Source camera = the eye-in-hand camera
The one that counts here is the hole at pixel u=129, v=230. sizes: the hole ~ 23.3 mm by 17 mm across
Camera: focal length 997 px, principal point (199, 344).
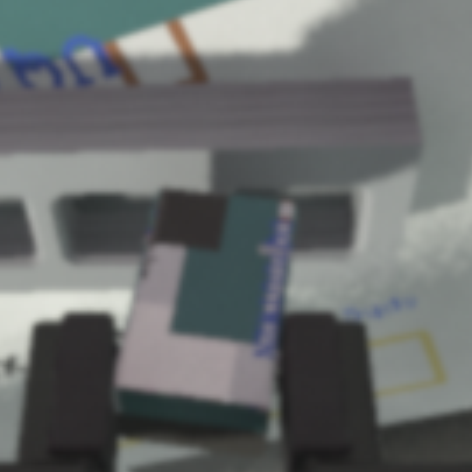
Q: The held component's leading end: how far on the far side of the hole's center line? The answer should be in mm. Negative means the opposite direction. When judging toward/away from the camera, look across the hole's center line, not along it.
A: -14

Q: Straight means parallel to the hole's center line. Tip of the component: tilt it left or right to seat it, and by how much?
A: Left by 8.9°

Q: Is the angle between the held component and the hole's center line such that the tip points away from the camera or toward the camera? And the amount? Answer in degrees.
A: toward, 1.3°

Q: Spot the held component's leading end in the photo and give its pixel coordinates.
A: (226, 226)

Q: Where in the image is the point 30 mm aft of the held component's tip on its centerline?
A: (197, 387)

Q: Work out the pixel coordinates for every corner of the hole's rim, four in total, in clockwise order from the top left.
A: (55, 199), (193, 195), (197, 259), (70, 262)

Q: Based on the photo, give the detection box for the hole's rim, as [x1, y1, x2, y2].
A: [55, 195, 197, 262]

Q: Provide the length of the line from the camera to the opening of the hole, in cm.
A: 17.7 cm

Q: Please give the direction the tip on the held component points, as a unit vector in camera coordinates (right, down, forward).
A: [0.15, -0.83, 0.54]

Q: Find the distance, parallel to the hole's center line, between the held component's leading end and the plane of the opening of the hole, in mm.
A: 10 mm

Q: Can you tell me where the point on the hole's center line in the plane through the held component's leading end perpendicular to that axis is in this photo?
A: (126, 276)

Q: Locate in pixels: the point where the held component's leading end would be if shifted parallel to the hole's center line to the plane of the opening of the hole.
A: (225, 178)

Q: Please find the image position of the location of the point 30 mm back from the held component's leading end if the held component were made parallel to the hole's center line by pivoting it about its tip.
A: (229, 387)
